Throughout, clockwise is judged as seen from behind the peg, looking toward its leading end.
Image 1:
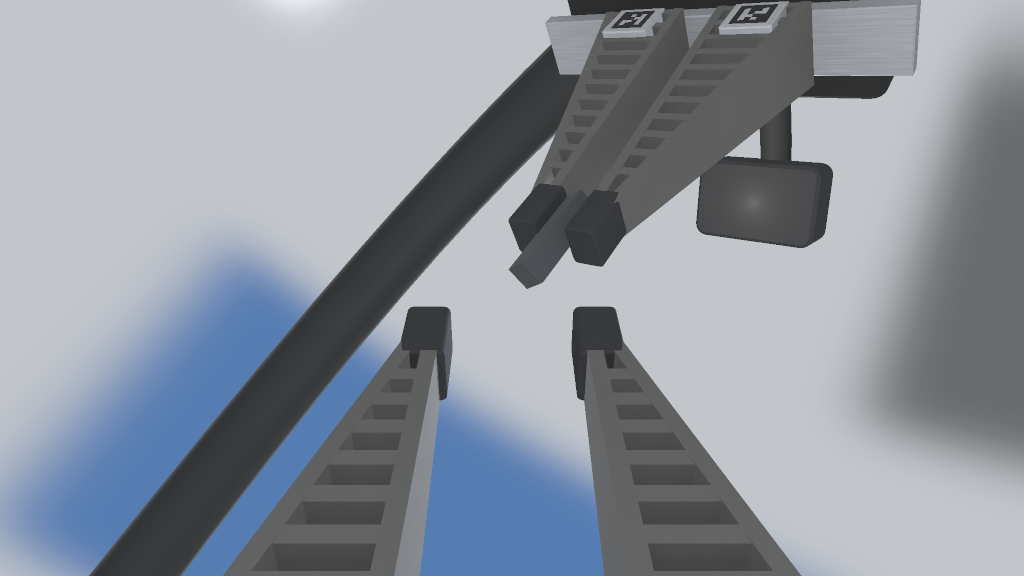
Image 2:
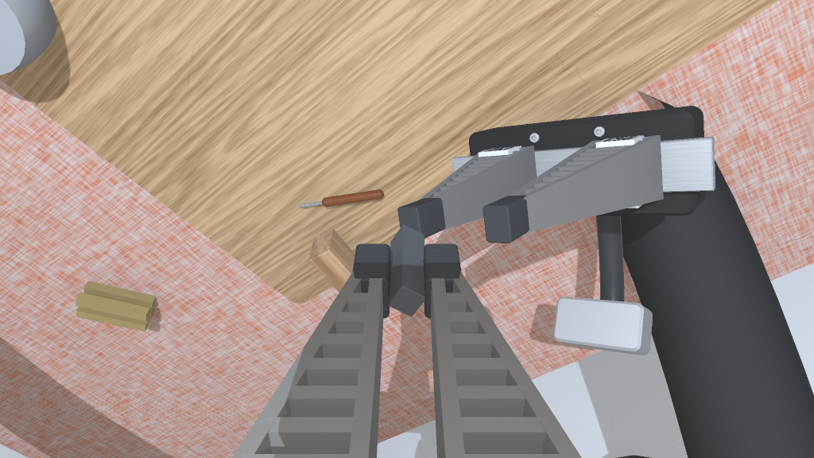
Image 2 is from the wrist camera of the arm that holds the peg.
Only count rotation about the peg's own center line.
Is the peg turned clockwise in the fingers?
Yes
